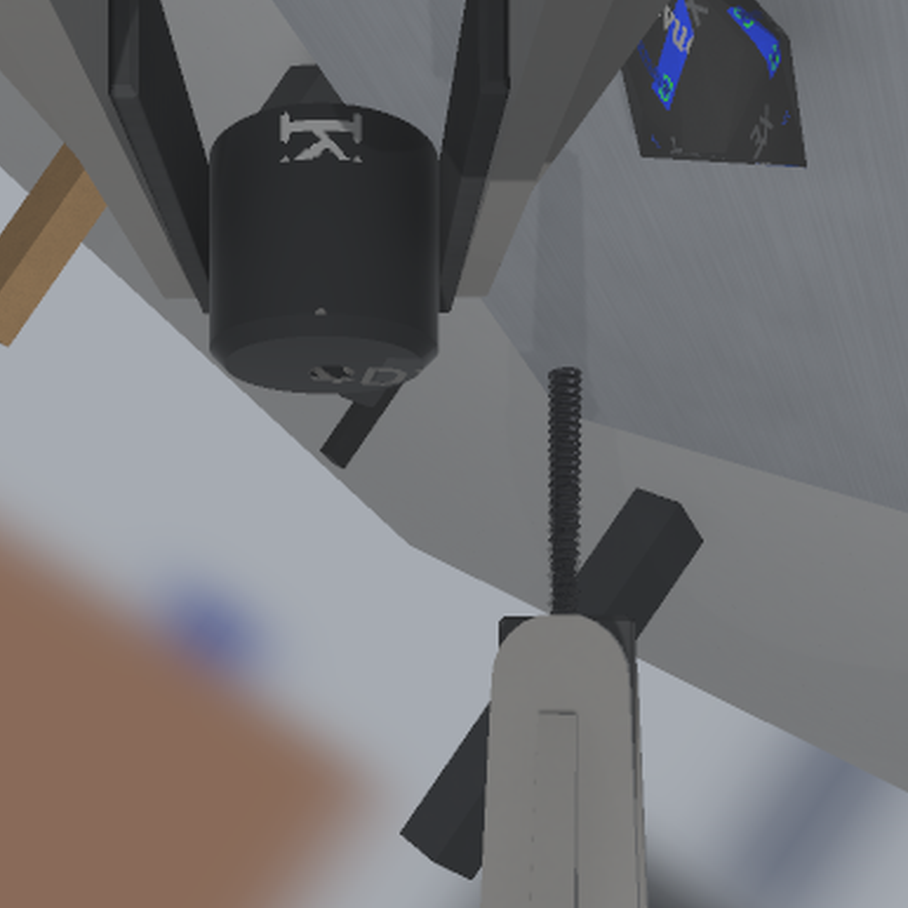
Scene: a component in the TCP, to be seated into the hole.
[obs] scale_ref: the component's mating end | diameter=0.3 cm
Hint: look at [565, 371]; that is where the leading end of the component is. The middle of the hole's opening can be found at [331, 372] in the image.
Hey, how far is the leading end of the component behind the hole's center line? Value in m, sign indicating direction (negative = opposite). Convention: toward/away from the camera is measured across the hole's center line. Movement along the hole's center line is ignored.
-0.0021
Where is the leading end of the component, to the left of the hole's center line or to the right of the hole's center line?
right
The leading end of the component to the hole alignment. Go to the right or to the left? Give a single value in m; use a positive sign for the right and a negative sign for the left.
-0.0210
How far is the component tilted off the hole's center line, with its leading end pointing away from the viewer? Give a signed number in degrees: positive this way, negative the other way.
0
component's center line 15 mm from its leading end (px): [564, 541]
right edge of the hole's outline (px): [354, 371]
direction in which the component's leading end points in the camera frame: [0.00, -1.00, -0.02]
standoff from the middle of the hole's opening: 0.0011 m
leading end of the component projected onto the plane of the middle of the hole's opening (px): [565, 358]
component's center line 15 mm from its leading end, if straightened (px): [564, 541]
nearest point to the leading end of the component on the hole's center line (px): [331, 384]
